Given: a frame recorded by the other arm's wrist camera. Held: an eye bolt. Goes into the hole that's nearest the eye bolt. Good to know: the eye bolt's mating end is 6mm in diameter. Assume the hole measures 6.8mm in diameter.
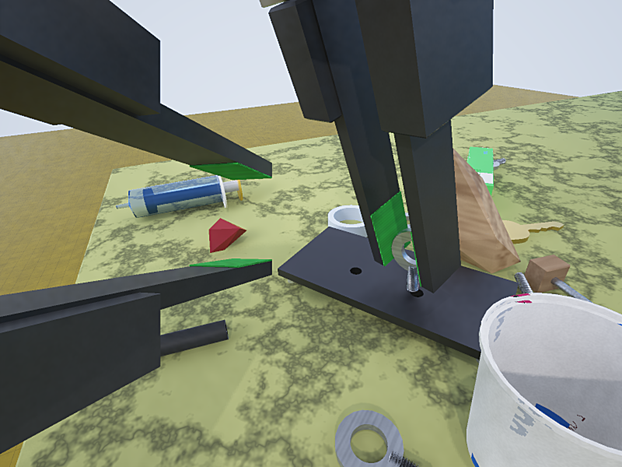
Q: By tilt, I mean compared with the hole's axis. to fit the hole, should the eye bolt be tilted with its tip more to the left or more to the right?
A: left

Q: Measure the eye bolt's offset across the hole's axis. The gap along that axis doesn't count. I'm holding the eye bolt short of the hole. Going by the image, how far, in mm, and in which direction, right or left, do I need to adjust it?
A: 2.5 mm, right
